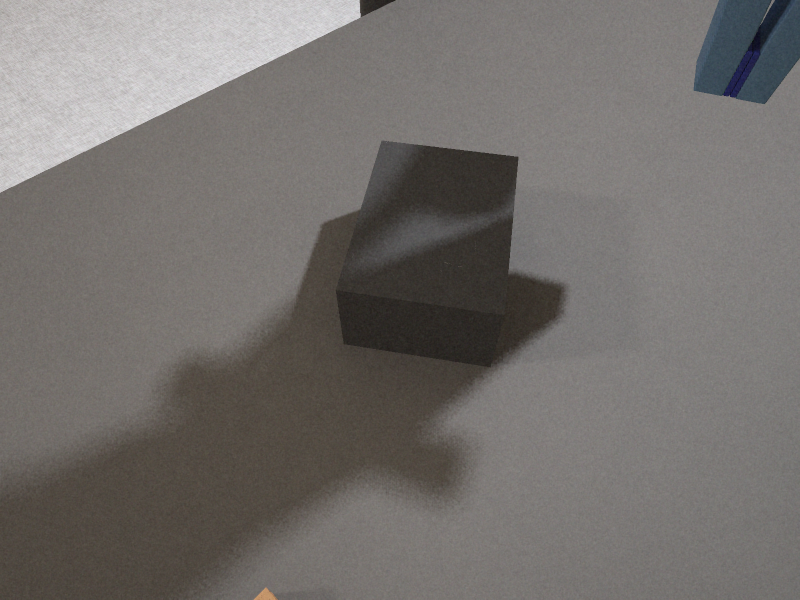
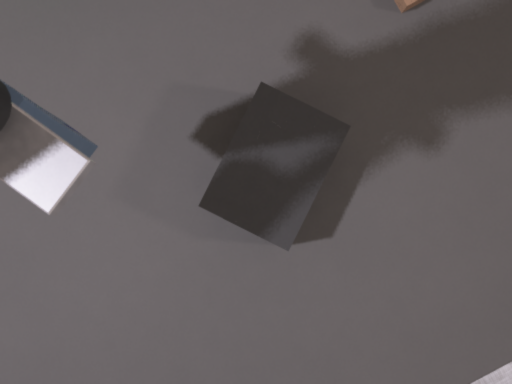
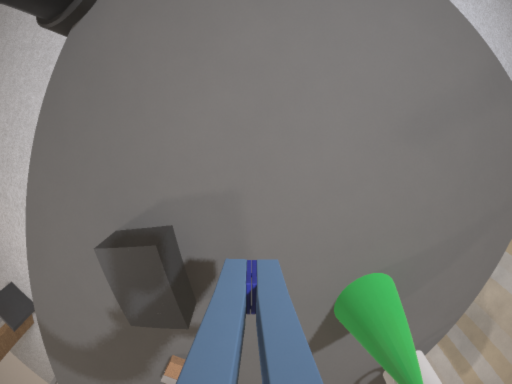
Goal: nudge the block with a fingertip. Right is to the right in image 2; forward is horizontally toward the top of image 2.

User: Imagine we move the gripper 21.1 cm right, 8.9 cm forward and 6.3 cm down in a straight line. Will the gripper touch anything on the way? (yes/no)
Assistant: no
